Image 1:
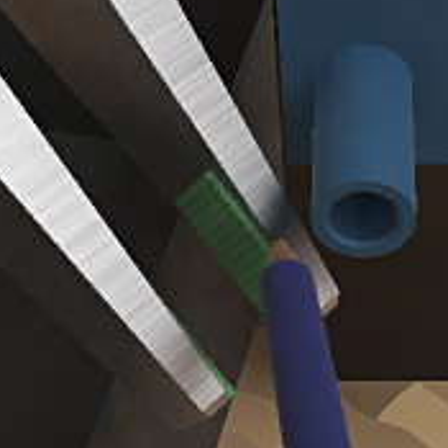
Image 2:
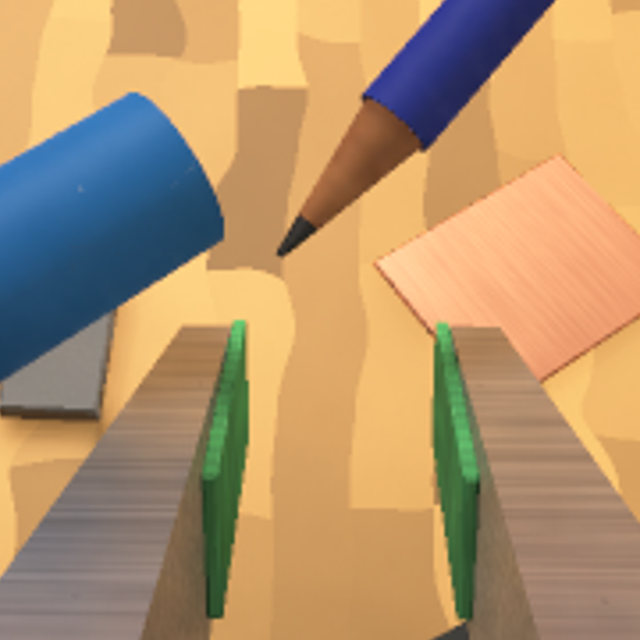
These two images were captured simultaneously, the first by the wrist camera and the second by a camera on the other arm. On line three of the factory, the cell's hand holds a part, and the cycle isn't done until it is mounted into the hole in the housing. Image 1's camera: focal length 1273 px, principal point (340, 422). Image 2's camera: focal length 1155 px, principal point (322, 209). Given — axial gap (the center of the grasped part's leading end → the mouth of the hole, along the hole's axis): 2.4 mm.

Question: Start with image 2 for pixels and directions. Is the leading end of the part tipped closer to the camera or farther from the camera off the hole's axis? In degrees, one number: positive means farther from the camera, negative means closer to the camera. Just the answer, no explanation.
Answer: 14
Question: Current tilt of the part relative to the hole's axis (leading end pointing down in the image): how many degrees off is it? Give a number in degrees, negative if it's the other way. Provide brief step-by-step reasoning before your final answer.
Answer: Leading end at (279, 255)
20 mm back along its center line: (416, 97)
If it were straight, that would be at (438, 150)
The difference has a component of 58.6 px up in the image
At about 10.25 px/mm, that's 58.6 / 10.25 = 5.7 mm
Its back end leans asin(5.7 / 20) = 17° that way, so its leading end points down in the image
So: 17
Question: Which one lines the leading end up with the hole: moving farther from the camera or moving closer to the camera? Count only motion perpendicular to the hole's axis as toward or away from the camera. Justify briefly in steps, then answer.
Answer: Image 2: leading end at (279, 255), hole at (173, 168)
Image 1: leading end at (277, 235), hole at (363, 220)
Let g be the gap along the axis, d the offset away from image 2's camera, and s the offset downward in image 2
s ≈ 12.4 mm
In image 2 it looks 4.1 mm out along the axis: 0.96 g - 0.27 d + 0.02 s = 4.1
In image 1 it looks 2.4 mm out along the axis: 0.71 g + 0.62 d + 0.35 s = 2.4
Solving: g = 2.4 mm, d = -5.8 mm
So: farther
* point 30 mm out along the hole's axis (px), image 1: (363, 367)
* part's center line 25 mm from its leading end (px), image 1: (291, 310)
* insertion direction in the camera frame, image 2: [-0.78, 0.51, -0.36]
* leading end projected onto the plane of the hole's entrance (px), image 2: (258, 269)
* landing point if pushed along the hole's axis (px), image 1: (278, 224)
